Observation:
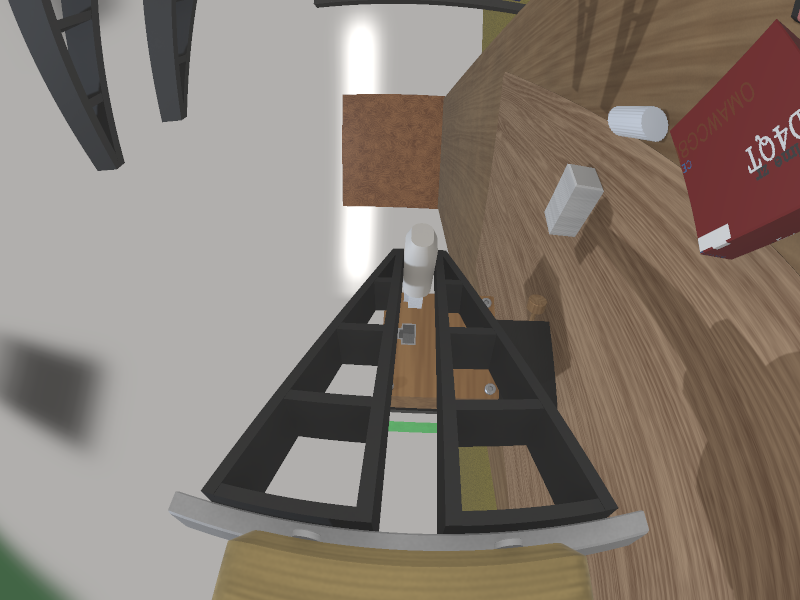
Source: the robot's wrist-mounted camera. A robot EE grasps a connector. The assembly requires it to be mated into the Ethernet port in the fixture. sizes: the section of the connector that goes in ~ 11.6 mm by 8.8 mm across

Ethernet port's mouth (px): [408, 334]
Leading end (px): [414, 298]
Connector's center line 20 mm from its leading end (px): [417, 275]
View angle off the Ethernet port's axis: 21°
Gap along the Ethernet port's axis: 44.5 mm
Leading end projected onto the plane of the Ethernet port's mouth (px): [412, 331]
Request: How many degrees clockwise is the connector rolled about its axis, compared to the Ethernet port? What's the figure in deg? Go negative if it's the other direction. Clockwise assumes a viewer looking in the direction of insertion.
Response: 0
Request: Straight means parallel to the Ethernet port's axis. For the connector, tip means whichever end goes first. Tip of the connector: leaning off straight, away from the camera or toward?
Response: Toward
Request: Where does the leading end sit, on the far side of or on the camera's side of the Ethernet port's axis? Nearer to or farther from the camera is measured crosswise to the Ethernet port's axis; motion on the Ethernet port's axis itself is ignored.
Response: Far side
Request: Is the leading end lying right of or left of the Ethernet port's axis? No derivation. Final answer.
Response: Right
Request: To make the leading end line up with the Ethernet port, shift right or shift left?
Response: Left
